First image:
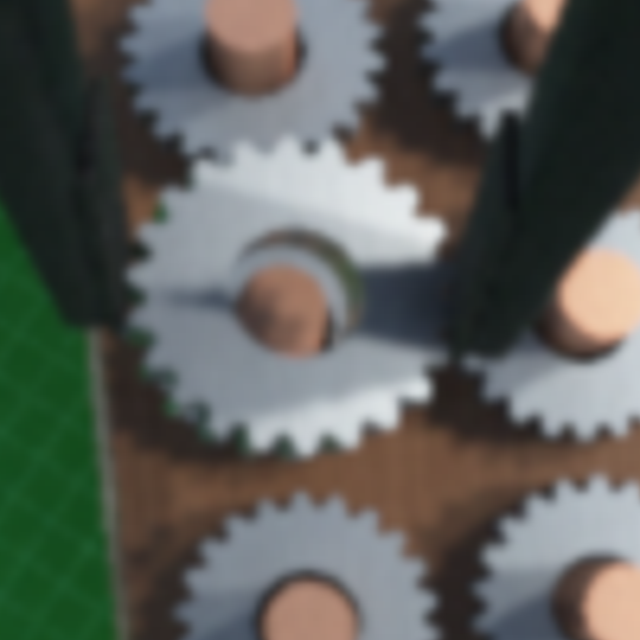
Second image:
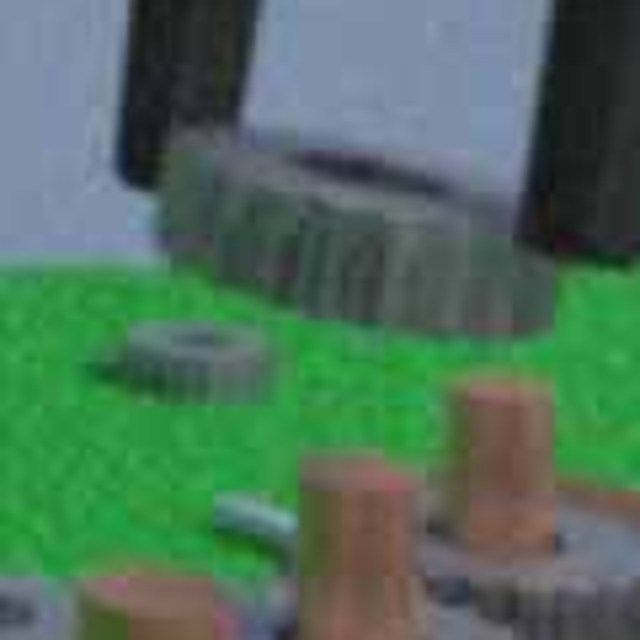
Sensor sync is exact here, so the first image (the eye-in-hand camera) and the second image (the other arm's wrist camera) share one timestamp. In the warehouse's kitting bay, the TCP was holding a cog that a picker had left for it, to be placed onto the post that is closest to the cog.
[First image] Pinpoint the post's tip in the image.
[281, 308]
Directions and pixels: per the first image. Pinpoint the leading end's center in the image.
[282, 308]
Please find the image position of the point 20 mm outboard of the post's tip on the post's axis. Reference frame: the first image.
[282, 283]
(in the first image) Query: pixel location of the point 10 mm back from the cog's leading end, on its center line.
[295, 293]
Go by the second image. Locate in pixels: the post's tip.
[358, 469]
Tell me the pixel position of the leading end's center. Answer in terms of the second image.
[347, 278]
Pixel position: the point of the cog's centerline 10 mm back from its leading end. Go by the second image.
[364, 183]
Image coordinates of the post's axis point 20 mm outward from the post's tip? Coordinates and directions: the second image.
[363, 277]
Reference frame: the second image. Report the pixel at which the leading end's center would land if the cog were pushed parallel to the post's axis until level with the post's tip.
[342, 476]
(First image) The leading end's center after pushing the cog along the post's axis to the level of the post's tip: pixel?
[280, 331]
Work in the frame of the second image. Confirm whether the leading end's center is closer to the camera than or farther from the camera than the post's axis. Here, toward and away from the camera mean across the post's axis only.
closer
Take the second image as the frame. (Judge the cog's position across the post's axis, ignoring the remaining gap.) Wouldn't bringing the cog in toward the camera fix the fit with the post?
No
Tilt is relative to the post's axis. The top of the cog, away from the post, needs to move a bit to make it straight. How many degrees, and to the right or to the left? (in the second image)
8° to the left
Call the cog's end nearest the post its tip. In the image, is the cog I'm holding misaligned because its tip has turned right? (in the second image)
No
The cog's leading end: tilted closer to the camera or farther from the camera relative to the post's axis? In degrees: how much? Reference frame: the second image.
farther, 3°
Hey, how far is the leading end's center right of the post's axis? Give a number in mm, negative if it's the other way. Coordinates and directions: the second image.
-1.5
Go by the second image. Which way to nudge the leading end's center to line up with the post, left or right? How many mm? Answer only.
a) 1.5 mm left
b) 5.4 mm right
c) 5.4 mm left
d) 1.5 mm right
d
